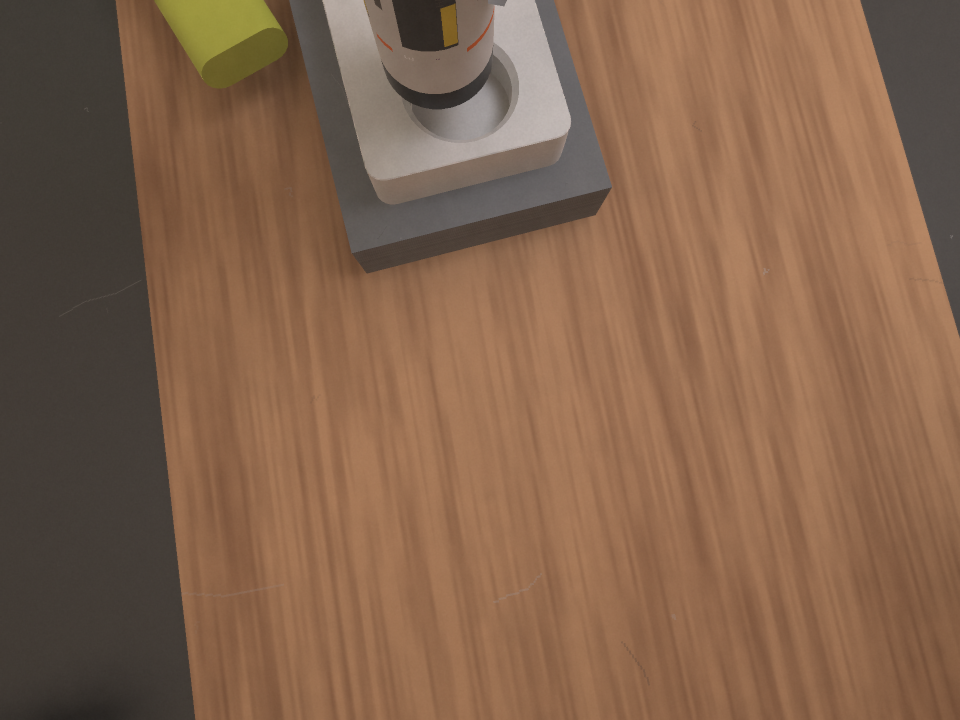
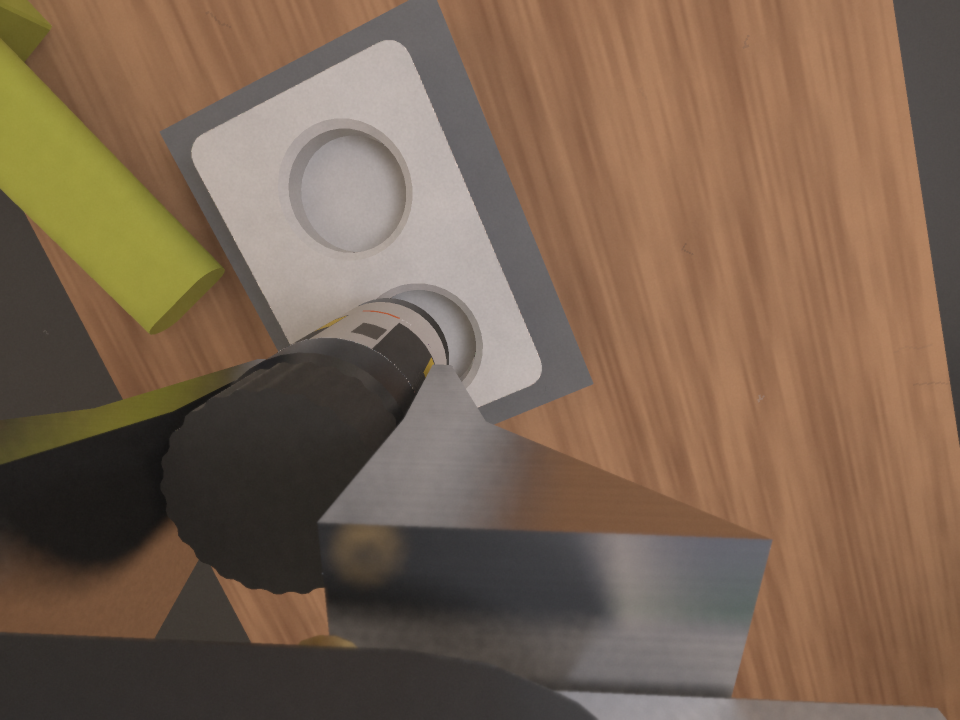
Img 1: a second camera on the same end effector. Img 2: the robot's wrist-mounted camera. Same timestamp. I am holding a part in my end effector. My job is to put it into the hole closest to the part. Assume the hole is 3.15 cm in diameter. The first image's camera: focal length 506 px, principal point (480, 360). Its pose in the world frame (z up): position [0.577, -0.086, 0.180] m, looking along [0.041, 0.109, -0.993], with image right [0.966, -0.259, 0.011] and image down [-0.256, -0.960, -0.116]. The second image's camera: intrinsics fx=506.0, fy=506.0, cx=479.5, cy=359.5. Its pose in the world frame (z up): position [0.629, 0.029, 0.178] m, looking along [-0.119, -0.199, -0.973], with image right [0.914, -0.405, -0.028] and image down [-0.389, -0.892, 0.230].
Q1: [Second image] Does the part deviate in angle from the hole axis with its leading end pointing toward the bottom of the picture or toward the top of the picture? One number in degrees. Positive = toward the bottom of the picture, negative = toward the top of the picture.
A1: -2
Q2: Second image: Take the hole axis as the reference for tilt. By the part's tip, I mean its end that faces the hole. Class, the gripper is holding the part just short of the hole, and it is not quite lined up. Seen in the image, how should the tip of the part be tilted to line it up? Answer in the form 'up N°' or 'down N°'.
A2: down 2°
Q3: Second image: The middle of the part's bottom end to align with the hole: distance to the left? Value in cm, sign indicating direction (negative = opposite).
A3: -0.58
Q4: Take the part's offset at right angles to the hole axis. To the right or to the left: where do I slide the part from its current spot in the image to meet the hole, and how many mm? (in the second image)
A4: To the right, 5.8 mm
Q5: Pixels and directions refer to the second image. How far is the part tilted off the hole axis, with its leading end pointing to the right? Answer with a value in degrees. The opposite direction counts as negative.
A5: 1
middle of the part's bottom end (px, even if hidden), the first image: (438, 61)
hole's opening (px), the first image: (460, 86)
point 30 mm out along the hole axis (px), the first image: (456, 5)
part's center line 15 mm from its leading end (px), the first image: (433, 21)
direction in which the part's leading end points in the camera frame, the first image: [0.00, 0.09, 1.00]
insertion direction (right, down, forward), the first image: [-0.01, 0.12, 0.99]
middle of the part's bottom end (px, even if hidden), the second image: (392, 354)
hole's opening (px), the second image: (419, 347)
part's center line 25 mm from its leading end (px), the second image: (367, 384)
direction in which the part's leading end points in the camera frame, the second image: [0.04, -0.26, 0.96]
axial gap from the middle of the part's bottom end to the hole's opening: 0.96 cm
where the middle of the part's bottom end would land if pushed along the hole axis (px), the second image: (398, 347)
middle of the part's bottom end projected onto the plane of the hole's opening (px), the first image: (440, 84)
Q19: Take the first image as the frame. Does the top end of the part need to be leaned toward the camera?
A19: No
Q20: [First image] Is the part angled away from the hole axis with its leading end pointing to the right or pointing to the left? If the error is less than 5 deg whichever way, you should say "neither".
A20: neither
